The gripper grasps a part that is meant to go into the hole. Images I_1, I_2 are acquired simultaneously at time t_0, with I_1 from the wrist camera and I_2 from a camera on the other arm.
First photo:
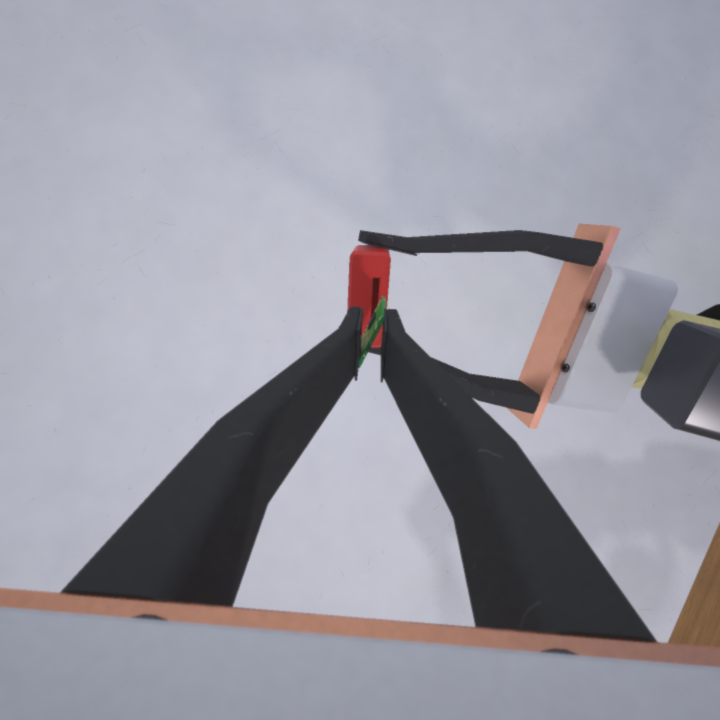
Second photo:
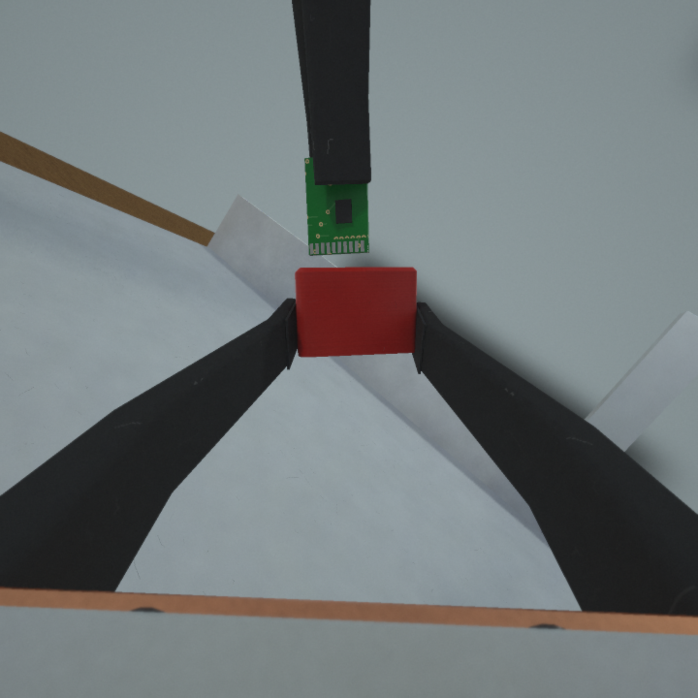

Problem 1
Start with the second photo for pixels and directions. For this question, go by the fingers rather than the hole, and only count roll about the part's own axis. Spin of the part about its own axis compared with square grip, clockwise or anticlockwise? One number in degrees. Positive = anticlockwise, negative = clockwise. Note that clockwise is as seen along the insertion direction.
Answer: -22.2
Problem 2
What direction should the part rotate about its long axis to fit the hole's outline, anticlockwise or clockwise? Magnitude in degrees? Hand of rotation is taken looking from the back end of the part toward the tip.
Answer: anticlockwise, 22.2°
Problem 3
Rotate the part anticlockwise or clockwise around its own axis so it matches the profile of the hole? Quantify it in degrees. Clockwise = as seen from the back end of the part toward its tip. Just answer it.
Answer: anticlockwise, 22.2°
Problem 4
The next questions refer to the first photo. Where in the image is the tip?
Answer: (372, 318)
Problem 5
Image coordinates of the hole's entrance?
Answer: (374, 304)
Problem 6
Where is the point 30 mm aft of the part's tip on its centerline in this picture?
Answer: (370, 341)
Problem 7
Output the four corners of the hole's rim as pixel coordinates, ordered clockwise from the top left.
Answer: (373, 278), (379, 278), (376, 329), (369, 328)
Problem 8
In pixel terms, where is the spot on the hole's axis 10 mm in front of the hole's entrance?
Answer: (374, 309)
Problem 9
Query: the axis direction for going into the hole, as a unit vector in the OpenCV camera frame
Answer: [0.05, -0.35, 0.93]
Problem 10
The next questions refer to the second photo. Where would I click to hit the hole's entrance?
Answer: (353, 267)
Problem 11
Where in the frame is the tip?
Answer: (338, 254)
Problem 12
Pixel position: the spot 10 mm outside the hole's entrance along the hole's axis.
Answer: (353, 238)
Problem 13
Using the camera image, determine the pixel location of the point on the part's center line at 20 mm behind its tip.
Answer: (336, 193)
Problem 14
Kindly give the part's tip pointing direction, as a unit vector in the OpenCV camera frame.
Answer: [0.03, 0.99, 0.16]
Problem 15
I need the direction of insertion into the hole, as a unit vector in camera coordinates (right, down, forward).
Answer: [0.01, 0.99, 0.16]
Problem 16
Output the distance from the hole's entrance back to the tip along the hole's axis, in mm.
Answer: 4.6 mm
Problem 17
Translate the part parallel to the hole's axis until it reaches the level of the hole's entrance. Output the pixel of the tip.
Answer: (339, 267)
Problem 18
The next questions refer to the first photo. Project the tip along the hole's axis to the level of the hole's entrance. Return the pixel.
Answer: (373, 315)
